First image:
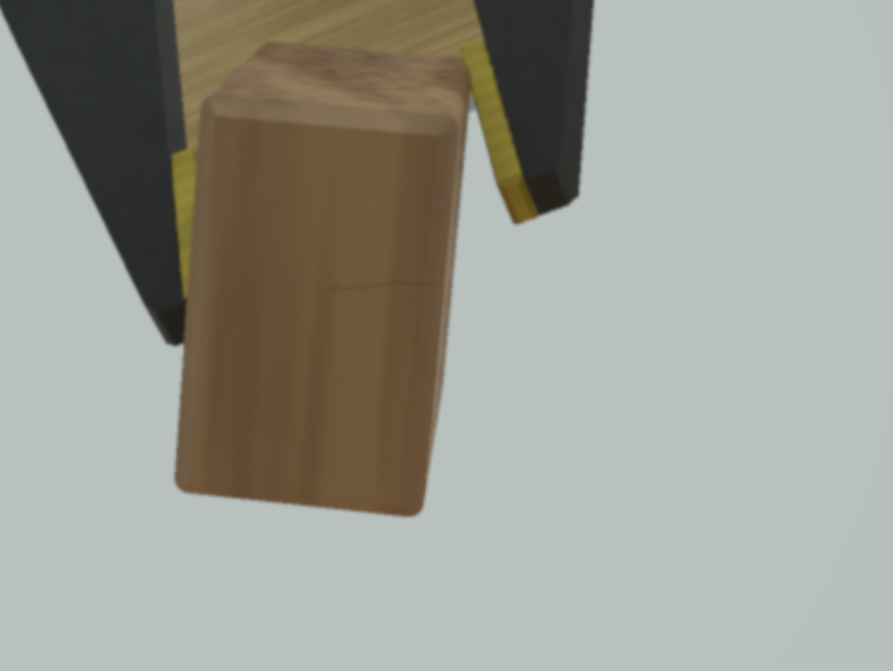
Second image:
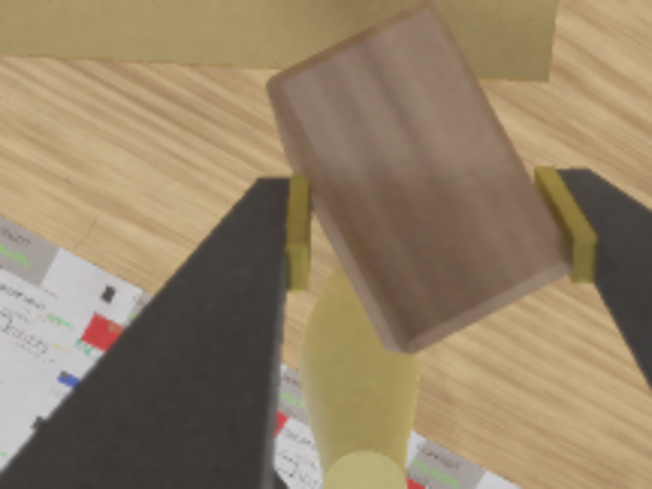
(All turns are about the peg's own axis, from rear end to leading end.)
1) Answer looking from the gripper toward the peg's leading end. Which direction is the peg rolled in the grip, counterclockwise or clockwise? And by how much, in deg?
26 degrees counterclockwise
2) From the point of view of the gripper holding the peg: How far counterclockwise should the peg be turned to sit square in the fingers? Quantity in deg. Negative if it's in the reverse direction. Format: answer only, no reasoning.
-26
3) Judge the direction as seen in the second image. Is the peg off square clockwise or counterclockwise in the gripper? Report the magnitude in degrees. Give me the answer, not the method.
26 degrees counterclockwise
